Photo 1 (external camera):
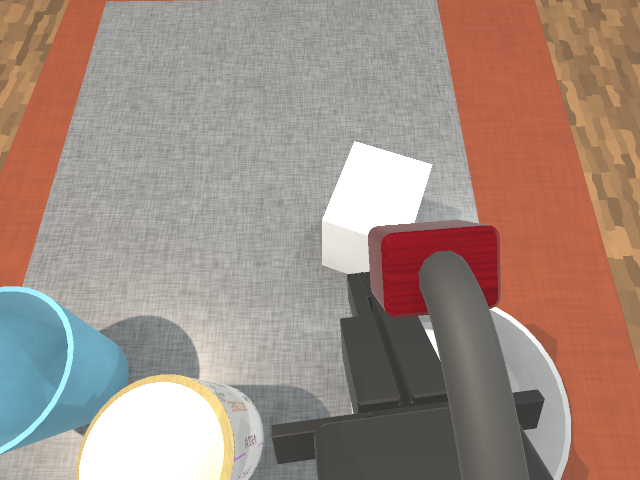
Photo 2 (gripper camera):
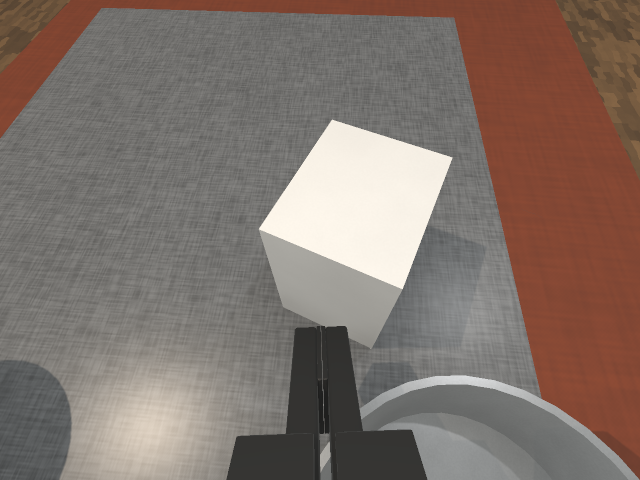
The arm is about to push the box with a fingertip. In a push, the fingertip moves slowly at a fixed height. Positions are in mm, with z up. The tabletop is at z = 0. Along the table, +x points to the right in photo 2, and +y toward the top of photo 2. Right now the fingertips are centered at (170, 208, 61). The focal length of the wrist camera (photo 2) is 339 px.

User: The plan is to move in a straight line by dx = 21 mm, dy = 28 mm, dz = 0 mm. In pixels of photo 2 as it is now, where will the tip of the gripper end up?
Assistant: (370, 282)

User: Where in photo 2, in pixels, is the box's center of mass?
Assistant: (353, 244)

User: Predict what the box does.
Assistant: It slides, and turns counterclockwise by about 15° (seen from above).

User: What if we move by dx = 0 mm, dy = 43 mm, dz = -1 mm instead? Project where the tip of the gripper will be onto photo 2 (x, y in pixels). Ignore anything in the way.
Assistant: (321, 252)

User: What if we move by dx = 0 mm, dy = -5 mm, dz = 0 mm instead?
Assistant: (321, 364)

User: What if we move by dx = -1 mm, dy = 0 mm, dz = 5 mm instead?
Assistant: (318, 347)

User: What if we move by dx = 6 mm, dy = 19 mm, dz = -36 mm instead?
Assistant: (333, 328)

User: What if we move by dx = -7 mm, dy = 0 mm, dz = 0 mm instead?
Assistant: (304, 350)

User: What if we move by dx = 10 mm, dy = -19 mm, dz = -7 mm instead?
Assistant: (348, 406)

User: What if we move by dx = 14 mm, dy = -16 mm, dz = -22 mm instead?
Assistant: (355, 401)

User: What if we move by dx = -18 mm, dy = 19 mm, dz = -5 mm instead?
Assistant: (279, 306)
